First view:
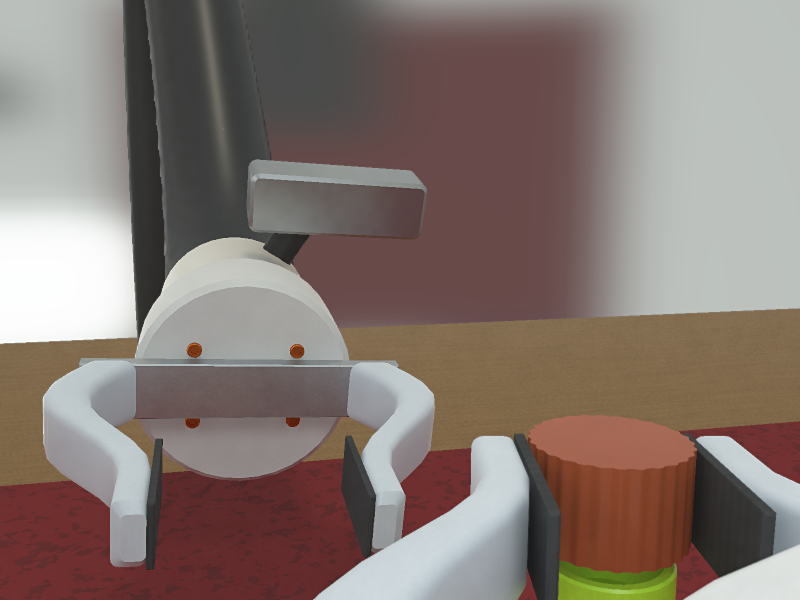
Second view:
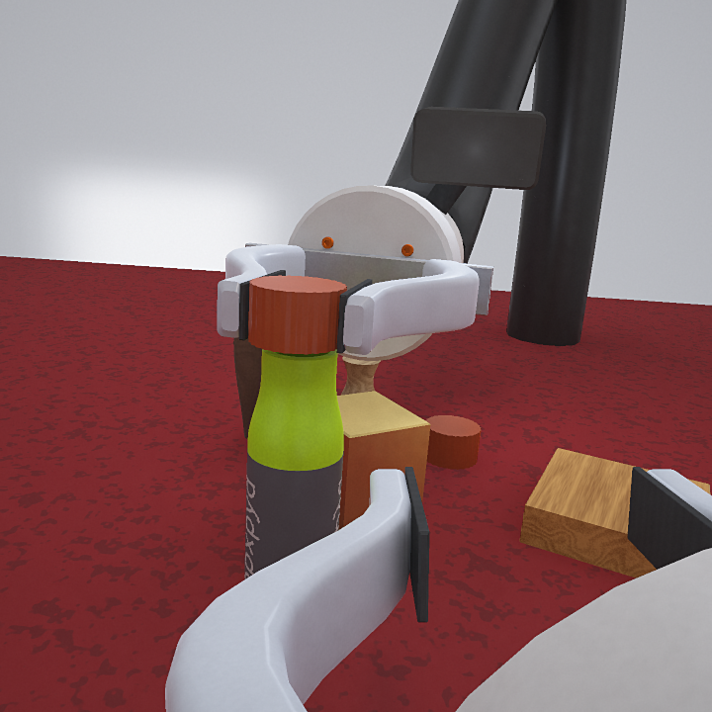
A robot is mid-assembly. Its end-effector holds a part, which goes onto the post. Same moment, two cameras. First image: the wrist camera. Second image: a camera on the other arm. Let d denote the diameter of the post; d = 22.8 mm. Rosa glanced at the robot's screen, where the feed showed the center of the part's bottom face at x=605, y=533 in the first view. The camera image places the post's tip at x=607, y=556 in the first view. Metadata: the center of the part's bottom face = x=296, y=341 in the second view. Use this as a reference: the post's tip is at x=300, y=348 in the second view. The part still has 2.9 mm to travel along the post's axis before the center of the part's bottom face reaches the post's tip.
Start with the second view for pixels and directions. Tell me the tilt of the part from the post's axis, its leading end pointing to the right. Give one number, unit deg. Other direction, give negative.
0
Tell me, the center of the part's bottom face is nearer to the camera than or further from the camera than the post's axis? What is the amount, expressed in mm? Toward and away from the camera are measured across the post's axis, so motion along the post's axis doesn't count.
nearer, 2.7 mm
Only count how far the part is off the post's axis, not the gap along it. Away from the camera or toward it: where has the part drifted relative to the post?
Toward it
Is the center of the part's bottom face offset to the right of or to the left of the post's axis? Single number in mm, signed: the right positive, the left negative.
-1.3
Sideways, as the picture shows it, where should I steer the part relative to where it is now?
Further right
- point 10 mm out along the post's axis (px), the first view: x=610, y=502
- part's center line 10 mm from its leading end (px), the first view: x=608, y=479
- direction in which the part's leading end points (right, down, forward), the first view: [0.00, 0.99, 0.16]
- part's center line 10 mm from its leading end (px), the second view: x=297, y=308
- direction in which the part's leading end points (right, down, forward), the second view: [-0.07, 0.96, 0.27]
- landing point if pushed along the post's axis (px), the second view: x=295, y=350
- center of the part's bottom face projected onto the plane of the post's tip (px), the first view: x=605, y=548
